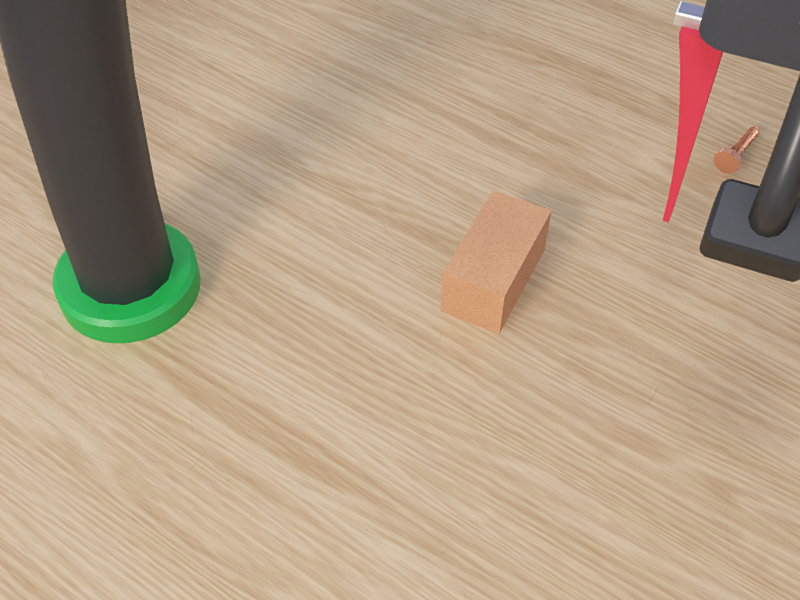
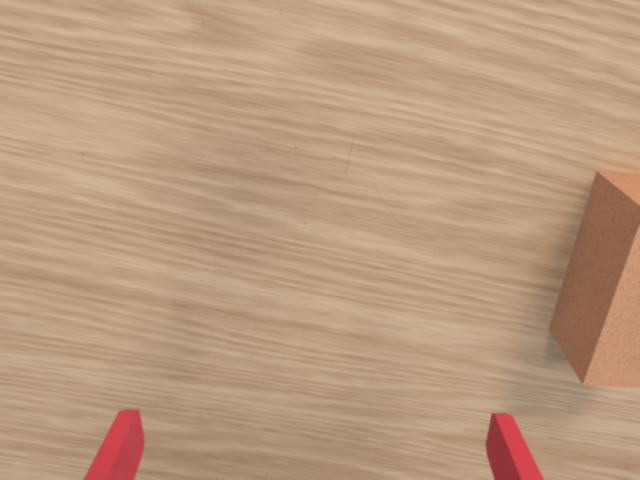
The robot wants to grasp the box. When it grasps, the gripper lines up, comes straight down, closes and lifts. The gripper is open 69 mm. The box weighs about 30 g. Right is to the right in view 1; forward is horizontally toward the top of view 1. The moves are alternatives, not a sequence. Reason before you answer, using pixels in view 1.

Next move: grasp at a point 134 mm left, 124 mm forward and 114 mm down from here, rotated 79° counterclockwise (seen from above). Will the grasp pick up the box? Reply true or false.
Open fingertips: (422, 244) and (477, 181)
Their height above the table: 19 mm
Way in: clear.
Between the pads: nothing. They close 16 mm to the side of it.
Answer: false

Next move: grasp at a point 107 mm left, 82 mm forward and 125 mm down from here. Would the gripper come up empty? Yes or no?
Open fingertips: (444, 255) and (545, 287)
Their height above the table: 9 mm
Way in: clear.
The fingers overlap it by 30 mm from their tips.
Width at the pads: 40 mm
Once gripped, the pads press on it head-on.
Weight: about 30 g
Center of mass: (496, 260), 1 mm horizontally from the middle of where it's gripped
The pads can hold that.
Answer: No

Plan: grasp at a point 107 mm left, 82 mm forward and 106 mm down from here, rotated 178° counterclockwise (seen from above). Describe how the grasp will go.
Open fingertips: (446, 235) and (548, 270)
Their height above the table: 27 mm
Way in: clear.
The fingers overlap it by 11 mm from their tips.
Width at the pads: 40 mm
Once gripped, the pads press on it head-on.
Weight: about 30 g
Center of mass: (496, 260), 1 mm horizontally from the middle of where it's gripped
The pads can hold that.
Answer: It's held firmly, and lifts cleanly.
